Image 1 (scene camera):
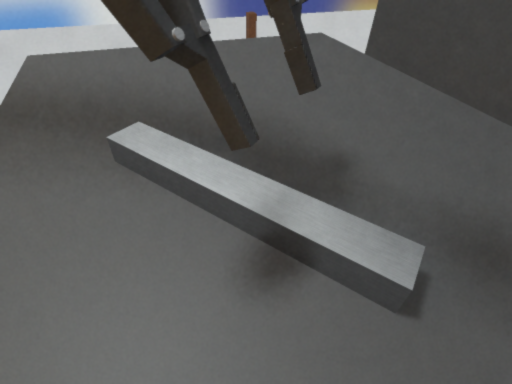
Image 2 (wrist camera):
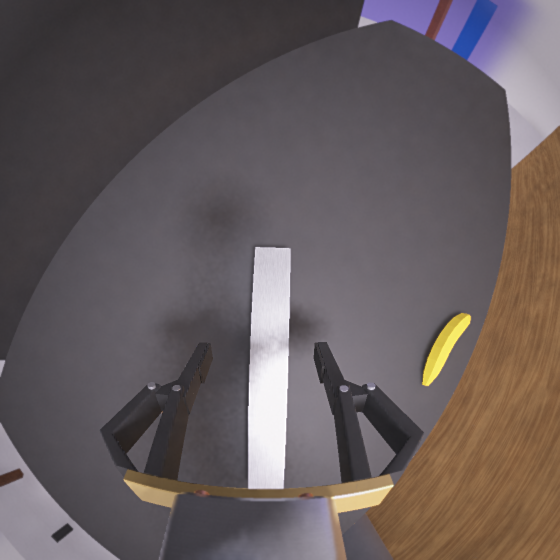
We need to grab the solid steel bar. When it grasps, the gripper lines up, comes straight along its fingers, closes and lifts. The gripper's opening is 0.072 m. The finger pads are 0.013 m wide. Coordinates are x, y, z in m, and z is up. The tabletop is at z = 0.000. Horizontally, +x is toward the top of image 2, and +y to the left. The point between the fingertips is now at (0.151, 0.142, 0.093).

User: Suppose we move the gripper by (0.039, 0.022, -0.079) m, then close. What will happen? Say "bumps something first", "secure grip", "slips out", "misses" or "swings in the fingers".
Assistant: bumps something first

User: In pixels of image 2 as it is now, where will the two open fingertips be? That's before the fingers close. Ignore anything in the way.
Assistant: (210, 308) and (279, 308)

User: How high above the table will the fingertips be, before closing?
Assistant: 0.014 m

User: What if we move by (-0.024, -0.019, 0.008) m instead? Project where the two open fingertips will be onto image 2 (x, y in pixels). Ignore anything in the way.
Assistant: (236, 387) and (343, 384)

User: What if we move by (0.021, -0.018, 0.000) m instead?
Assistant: (236, 321) and (337, 319)

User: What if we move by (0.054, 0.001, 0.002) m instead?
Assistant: (213, 275) and (312, 275)

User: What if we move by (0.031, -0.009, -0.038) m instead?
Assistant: (234, 313) and (317, 312)
